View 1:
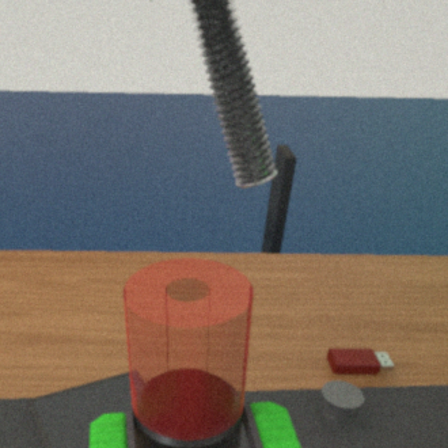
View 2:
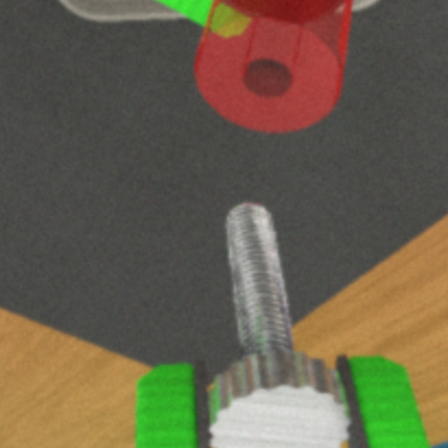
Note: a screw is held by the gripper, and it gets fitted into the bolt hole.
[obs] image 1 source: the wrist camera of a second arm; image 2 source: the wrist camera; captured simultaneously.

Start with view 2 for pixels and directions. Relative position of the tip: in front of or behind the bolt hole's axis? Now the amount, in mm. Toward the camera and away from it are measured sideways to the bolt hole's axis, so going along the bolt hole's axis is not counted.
12 mm behind
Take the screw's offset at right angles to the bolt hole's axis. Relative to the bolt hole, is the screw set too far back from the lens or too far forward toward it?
Too far back from the lens, 12 mm.
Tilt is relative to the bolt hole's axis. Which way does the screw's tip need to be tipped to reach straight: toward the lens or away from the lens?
Toward the lens, by 14°.
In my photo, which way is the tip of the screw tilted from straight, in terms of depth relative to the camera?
Away from the camera
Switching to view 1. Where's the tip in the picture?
(256,179)
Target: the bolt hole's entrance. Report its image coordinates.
(187,289)
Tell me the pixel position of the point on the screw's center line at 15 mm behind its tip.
(228,69)
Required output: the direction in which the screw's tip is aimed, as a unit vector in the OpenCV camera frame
[0.34, 0.81, 0.47]
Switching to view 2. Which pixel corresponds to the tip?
(248,219)
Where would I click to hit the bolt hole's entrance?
(267,78)
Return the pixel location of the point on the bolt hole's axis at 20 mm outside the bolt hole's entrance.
(242,193)
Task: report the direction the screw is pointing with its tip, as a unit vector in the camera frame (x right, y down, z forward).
[-0.06, -0.65, 0.75]
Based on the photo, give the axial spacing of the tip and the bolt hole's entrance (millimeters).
14
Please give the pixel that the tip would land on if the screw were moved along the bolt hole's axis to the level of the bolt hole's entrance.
(264,142)
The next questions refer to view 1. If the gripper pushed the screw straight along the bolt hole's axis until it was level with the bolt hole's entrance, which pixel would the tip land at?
(249,266)
